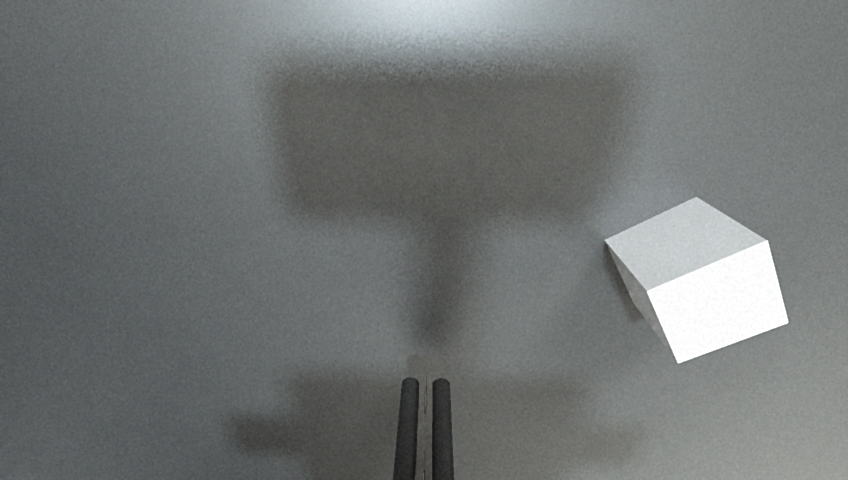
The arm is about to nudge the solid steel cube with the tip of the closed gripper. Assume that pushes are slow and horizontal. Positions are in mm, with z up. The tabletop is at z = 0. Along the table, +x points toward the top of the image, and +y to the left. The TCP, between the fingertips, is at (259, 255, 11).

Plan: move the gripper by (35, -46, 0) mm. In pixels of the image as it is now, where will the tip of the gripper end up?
(651, 272)

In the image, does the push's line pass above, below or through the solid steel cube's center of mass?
Above it

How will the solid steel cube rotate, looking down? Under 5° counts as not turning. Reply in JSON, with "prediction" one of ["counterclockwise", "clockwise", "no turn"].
{"prediction": "clockwise"}
